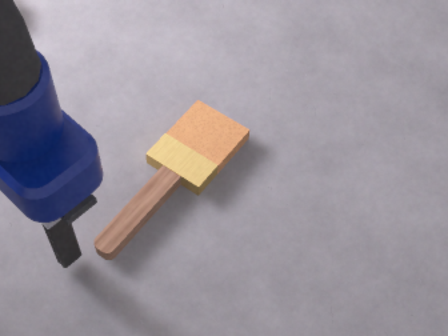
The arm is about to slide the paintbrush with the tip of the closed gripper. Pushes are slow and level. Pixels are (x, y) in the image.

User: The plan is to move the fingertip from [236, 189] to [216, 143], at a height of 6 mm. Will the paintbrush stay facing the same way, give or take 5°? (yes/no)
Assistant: no
